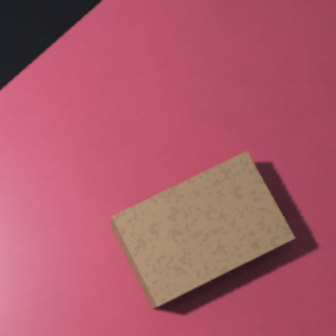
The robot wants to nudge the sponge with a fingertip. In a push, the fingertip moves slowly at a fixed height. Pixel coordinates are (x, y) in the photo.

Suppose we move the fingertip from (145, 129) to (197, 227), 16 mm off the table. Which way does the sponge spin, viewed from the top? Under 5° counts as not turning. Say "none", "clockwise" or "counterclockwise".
none
